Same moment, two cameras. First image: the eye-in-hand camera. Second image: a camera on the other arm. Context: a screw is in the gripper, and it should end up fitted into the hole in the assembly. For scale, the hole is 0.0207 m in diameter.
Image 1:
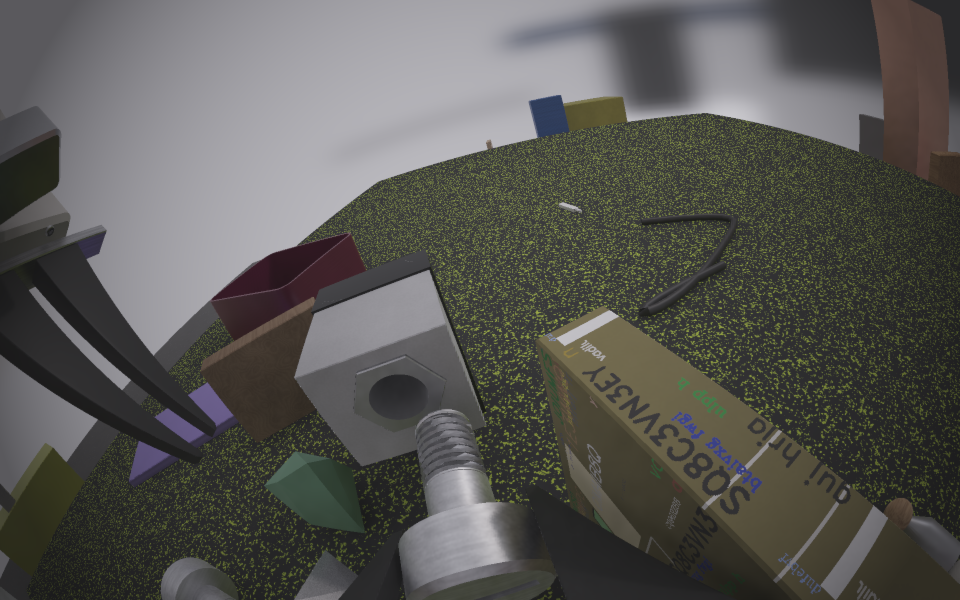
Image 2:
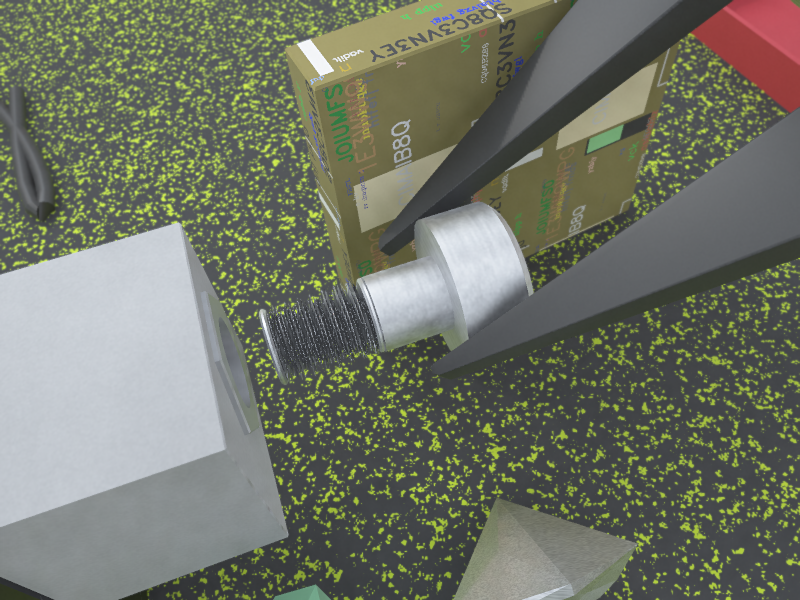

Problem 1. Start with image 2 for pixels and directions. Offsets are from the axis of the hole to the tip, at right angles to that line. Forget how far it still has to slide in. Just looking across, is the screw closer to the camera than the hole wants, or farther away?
farther away
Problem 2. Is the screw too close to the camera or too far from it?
Too far
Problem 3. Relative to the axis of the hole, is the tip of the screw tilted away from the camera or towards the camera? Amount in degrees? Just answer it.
0°
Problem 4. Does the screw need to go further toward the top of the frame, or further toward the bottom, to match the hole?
Further toward the bottom
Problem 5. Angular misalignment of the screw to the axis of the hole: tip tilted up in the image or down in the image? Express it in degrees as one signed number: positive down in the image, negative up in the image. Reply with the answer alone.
0
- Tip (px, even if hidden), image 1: [442, 428]
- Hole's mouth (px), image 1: [398, 398]
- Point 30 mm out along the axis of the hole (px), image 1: [406, 466]
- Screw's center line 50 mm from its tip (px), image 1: [475, 559]
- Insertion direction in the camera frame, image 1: [-0.24, -0.43, 0.87]
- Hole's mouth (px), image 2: [234, 362]
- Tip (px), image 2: [270, 347]
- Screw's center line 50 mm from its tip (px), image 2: [462, 285]
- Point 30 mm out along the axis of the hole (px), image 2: [367, 319]
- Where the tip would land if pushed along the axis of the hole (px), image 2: [242, 357]
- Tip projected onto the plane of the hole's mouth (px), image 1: [439, 414]
